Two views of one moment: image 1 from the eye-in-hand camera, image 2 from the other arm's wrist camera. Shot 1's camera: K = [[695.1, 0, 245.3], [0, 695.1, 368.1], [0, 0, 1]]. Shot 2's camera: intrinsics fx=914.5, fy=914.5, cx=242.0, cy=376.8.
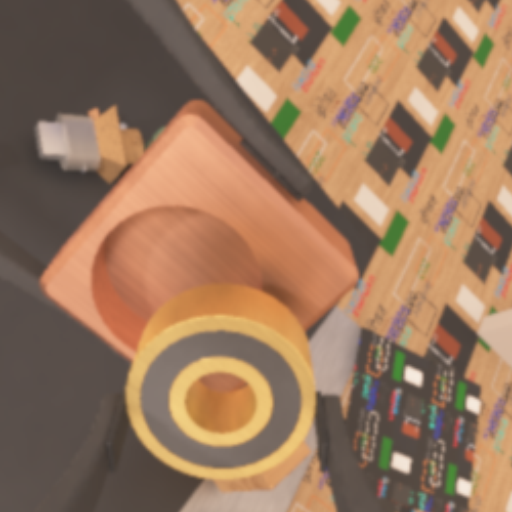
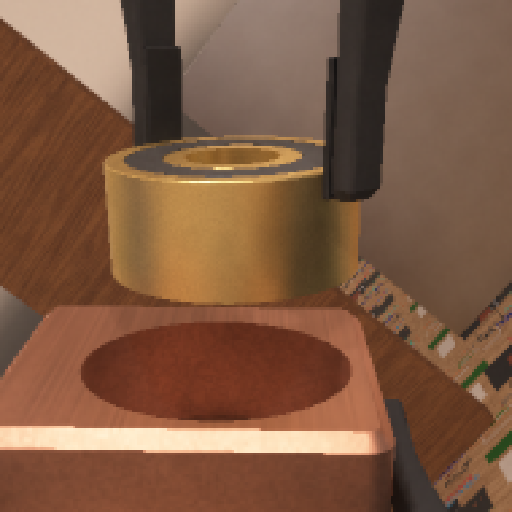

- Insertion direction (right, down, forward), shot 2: [0.00, 0.93, 0.38]
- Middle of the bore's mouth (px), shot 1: [176, 289]
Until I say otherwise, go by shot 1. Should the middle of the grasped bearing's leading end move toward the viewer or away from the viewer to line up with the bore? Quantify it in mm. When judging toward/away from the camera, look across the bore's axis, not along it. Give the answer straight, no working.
Toward, 13.8 mm
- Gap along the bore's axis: 12.5 mm
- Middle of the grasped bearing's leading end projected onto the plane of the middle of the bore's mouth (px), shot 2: [235, 326]
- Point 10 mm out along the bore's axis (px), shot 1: [172, 304]
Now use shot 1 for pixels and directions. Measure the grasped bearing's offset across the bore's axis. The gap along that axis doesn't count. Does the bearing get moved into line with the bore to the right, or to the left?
left
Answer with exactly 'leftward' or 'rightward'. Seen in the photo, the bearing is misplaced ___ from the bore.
rightward
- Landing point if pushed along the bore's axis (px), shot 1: [226, 342]
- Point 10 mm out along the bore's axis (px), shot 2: [216, 310]
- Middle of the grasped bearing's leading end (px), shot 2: [235, 264]
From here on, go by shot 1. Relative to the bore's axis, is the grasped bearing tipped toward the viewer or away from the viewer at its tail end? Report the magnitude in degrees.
Toward, 2 degrees
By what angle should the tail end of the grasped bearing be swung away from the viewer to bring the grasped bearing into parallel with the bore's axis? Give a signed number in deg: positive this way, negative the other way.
+2
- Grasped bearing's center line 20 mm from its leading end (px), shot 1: [220, 402]
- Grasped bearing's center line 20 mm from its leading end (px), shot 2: [232, 159]
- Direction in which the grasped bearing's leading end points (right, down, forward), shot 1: [0.02, -0.47, 0.88]
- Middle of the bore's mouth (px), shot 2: [216, 364]
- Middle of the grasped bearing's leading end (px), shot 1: [224, 364]
